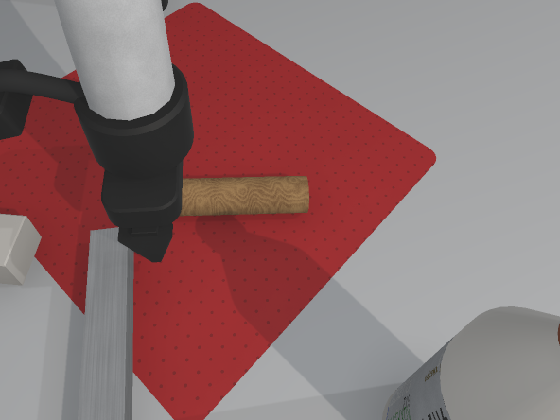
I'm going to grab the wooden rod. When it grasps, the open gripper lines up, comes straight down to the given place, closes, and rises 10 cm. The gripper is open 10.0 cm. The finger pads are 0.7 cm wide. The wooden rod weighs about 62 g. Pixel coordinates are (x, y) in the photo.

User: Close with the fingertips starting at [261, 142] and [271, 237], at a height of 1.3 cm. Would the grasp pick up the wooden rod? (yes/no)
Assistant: yes
